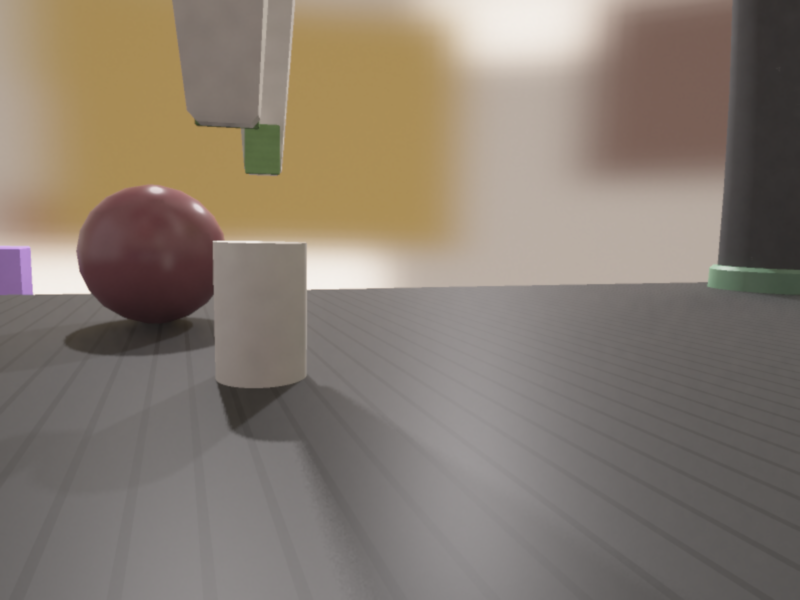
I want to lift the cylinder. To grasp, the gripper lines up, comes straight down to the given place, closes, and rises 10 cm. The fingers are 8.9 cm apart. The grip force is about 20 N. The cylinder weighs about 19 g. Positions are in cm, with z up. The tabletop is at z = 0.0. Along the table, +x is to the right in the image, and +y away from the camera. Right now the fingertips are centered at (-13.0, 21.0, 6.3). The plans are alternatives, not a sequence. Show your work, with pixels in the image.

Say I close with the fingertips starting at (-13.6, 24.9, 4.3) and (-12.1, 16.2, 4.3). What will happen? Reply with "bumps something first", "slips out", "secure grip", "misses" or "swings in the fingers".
Open fingertips: (266, 229) and (234, 227)
Their height above the table: 4.3 cm
Way in: clear.
Between the pads: nothing. They close 0.4 cm short of it.
Answer: misses

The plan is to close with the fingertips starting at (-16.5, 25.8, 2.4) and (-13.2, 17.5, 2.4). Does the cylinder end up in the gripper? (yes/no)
Open fingertips: (196, 278) and (204, 311)
Their height above the table: 2.4 cm
Way in: clear.
The fingers overlap it by 1.5 cm from their tips.
They only catch its edge, so the first finger pushes it aside.
Answer: no

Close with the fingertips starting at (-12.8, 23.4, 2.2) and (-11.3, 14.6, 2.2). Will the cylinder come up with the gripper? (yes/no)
Open fingertips: (278, 294) and (253, 352)
Their height above the table: 2.2 cm
Way in: clear.
The fingers overlap it by 1.8 cm from their tips.
Width at the pads: 2.5 cm
Once gripped, the pads press on it head-on.
Weight: about 19 g
Center of mass: (261, 309), 0.4 cm horizontally from the middle of where it's gripped
The pads can hold that.
Answer: yes

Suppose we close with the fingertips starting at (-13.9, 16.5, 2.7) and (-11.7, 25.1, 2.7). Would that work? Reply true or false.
Open fingertips: (151, 304) and (319, 275)
Their height above the table: 2.7 cm
Way in: clear.
The fingers overlap it by 1.2 cm from their tips.
Width at the pads: 2.5 cm
Once gripped, the pads press on it head-on.
Weight: about 19 g
Center of mass: (261, 309), 0.1 cm horizontally from the middle of where it's gripped
The pads can hold that.
Answer: true

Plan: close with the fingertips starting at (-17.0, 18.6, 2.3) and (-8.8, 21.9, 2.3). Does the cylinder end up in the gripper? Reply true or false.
Open fingertips: (63, 306) and (399, 297)
Their height above the table: 2.3 cm
Way in: clear.
The fingers overlap it by 1.6 cm from their tips.
Width at the pads: 2.5 cm
Once gripped, the pads press on it about 5° from head-on.
Weight: about 19 g
Center of mass: (261, 309), 0.7 cm horizontally from the middle of where it's gripped
The pads can hold that.
Answer: true

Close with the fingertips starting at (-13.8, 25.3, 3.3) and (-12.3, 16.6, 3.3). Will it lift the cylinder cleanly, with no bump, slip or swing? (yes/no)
Open fingertips: (263, 257) and (230, 277)
Their height above the table: 3.3 cm
Way in: clear.
The fingers overlap it by 0.6 cm from their tips.
Width at the pads: 2.5 cm
Once gripped, the pads press on it head-on.
Weight: about 19 g
Center of mass: (261, 309), 0.3 cm horizontally from the middle of where it's gripped
The pads can hold that.
Answer: yes
